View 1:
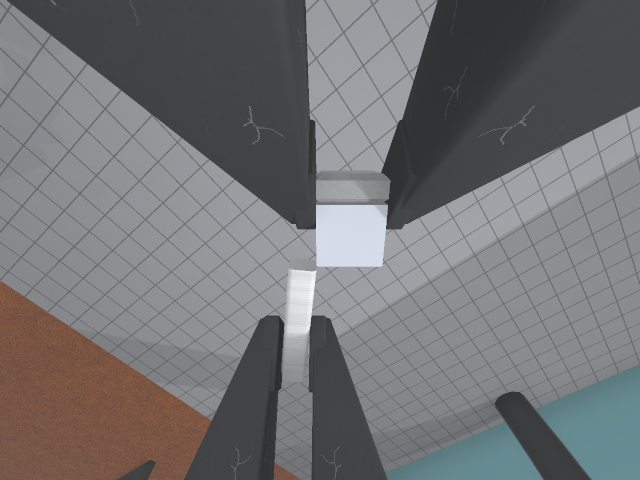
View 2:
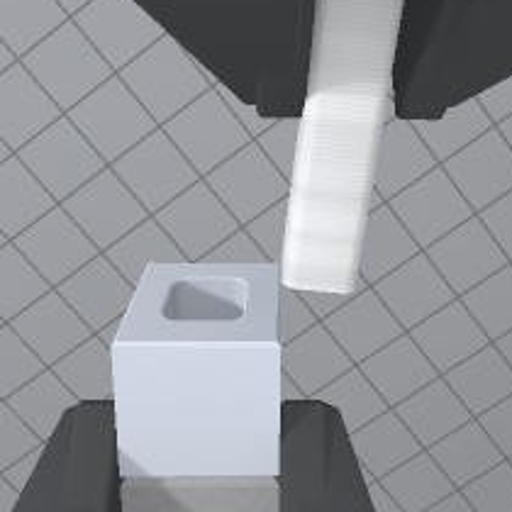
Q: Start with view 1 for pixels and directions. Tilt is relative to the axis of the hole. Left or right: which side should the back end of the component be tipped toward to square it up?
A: Right
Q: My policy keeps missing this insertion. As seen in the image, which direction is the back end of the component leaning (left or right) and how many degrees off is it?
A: Left, 6 degrees
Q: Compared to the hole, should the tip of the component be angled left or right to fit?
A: Left.
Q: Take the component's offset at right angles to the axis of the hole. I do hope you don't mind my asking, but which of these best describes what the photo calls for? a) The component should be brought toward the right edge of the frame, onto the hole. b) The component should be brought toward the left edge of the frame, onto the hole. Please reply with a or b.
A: a
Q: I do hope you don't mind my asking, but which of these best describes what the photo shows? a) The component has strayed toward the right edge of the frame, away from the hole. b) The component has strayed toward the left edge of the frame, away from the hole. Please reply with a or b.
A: b
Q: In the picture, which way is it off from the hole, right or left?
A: left
